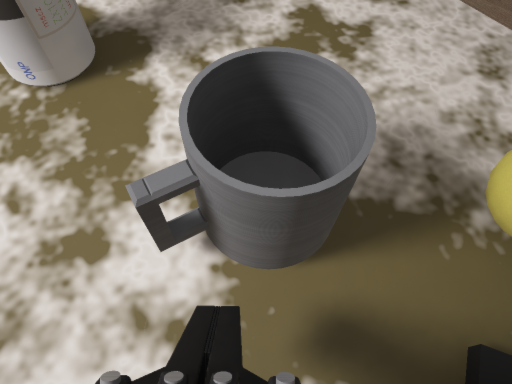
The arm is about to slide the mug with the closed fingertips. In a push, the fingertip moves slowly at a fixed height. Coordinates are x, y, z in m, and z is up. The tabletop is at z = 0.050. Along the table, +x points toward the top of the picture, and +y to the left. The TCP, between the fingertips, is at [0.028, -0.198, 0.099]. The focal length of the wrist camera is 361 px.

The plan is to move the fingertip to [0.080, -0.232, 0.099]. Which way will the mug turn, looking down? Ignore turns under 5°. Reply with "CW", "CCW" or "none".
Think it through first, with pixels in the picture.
The push goes from [217, 334] to [296, 214].
In the picture, it goes mostly up.
The center of mass is at [261, 178]. Projected to the push's height, it's at [262, 163].
The push's line passes right of the center of mass.
Pushing up, right of the center of mass, turns it counterclockwise.
Answer: CCW
